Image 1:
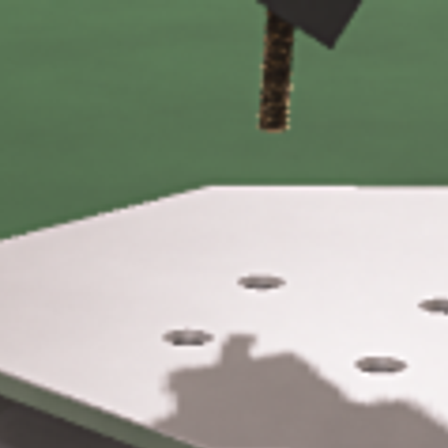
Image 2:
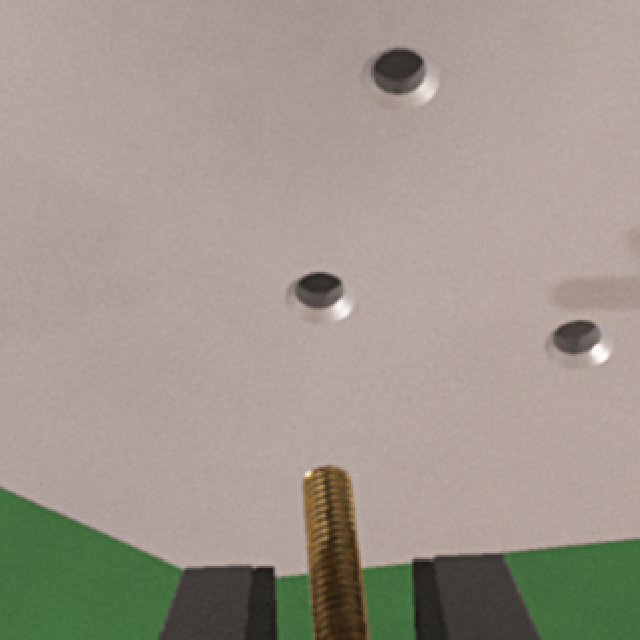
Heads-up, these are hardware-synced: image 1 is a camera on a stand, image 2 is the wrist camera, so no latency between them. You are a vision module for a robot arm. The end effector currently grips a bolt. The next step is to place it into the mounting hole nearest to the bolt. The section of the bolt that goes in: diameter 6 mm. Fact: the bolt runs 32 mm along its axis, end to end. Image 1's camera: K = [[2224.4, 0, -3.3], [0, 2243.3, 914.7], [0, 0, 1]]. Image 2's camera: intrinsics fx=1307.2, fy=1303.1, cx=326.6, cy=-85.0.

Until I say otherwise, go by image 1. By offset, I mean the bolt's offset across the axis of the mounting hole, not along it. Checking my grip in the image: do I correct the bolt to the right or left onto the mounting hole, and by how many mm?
Left, 1 mm
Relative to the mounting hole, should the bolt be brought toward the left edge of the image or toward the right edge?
It should be brought toward the left edge.
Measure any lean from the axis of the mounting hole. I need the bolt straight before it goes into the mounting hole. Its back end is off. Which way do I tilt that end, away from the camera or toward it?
Away from the camera.
